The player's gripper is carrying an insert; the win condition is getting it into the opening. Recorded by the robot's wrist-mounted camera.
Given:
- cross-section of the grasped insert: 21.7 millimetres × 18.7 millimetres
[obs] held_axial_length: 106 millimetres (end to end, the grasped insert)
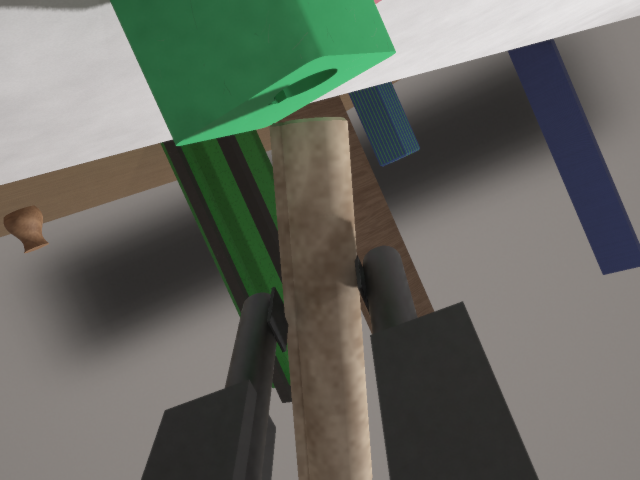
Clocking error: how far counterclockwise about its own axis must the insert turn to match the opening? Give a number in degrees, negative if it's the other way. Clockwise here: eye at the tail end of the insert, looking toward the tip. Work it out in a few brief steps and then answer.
Across its tip, its midline runs from [279, 123] to [349, 117]
Matched to the opening, that would run from [285, 123] to [344, 116]
So it's rolled about 26° clockwise
So: 26
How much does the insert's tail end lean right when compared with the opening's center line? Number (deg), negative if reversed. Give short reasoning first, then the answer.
Tip at [314, 120]
50 mm back along its center line: [327, 296]
If it were straight, that would be at [386, 282]
The difference has a component of 59.5 px left
At about 3.5 px/mm, that's 59.5 / 3.5 = 17.0 mm
Its tail end leans asin(17.0 / 50) = 20° that way, so its tip points right
So: -20
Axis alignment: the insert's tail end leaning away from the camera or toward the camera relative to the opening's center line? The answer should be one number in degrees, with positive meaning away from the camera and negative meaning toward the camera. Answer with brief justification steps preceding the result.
If it were straight, the insert would be seen about 83° from end-on
It's seen about 86° from end-on
Its tail end leans 86 - 83 = 3° away from the camera, so its tip points toward the camera
So: 3
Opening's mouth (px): [305, 84]
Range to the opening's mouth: 18.7 cm
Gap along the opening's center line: 9.8 mm
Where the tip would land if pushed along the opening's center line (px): [299, 87]
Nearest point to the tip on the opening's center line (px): [320, 117]
